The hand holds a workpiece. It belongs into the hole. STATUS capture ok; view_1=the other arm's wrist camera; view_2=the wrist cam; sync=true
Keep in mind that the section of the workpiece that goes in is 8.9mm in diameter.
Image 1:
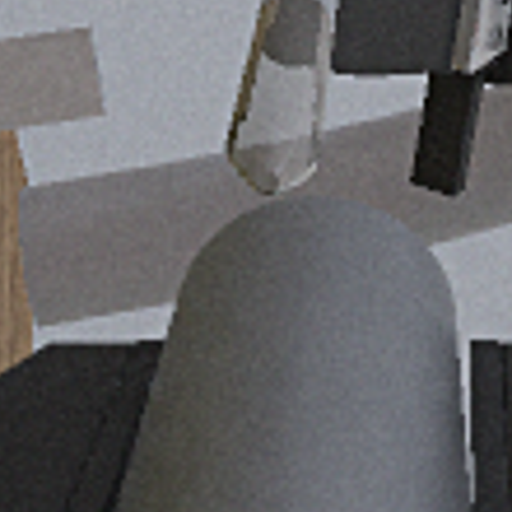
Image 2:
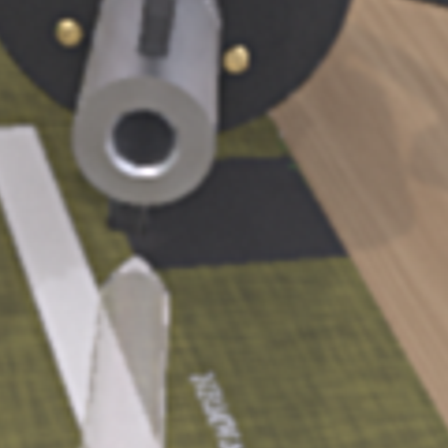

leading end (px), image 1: (267, 183)
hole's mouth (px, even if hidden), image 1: (316, 327)
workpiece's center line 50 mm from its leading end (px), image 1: (298, 9)
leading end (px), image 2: (136, 265)
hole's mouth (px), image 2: (143, 142)
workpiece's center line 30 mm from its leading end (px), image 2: (124, 409)
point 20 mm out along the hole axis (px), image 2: (133, 212)
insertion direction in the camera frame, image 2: [0.02, -0.60, 0.80]
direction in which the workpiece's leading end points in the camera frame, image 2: [-0.01, -0.60, 0.80]
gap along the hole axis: 24.2 mm
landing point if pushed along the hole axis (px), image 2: (147, 176)
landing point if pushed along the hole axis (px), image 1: (241, 312)
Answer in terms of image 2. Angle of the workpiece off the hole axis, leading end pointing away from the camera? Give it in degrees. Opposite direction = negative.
0
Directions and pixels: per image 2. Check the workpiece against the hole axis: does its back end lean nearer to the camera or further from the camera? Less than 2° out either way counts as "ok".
ok
